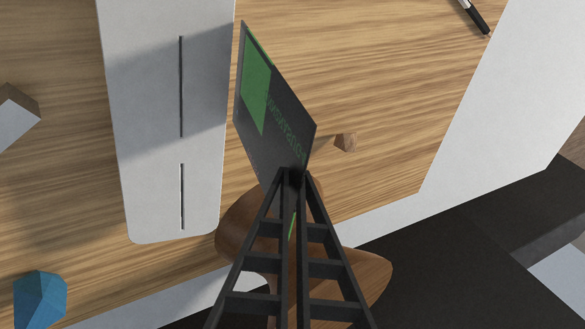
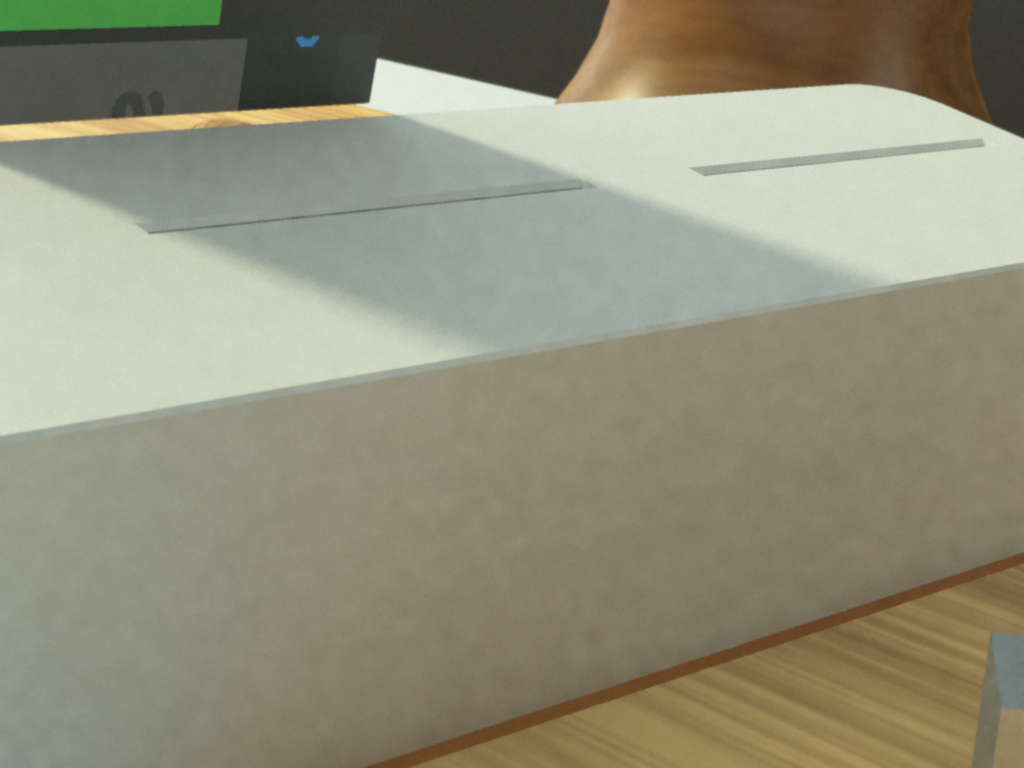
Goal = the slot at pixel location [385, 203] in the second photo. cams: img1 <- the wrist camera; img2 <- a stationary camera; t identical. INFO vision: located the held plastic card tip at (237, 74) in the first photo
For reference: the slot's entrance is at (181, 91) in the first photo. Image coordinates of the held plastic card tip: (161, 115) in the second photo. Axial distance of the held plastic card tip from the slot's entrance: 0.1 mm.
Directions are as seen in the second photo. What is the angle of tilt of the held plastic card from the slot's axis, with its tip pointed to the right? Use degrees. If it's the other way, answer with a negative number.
0

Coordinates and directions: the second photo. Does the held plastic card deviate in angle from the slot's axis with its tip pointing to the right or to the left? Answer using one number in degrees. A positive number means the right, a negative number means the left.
0

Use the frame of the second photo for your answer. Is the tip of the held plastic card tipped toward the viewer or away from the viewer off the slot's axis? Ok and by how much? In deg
0°

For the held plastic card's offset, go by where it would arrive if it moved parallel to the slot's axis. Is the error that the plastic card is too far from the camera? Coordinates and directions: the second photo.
Yes

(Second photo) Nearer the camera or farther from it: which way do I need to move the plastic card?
Nearer the camera.

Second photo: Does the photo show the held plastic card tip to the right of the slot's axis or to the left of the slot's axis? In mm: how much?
23.5 mm left

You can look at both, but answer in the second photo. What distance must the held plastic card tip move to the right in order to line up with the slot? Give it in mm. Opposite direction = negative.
23.5
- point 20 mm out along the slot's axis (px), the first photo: (187, 114)
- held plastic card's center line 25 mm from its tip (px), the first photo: (250, 100)
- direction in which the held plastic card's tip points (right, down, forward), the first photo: [-0.35, -0.63, 0.70]
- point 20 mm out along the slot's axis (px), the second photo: (420, 6)
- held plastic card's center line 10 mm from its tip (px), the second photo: (173, 21)
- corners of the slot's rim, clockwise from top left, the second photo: (154, 224), (573, 181), (581, 186), (162, 229)
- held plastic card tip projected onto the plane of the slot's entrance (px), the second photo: (160, 116)
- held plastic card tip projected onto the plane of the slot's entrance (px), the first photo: (236, 74)

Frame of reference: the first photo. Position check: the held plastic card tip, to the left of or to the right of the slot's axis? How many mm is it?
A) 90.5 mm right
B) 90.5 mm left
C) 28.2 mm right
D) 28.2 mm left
C

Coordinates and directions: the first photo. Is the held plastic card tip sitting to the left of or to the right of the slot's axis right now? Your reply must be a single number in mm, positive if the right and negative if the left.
28.2

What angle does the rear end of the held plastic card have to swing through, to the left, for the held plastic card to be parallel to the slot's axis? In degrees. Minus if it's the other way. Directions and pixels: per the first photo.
0
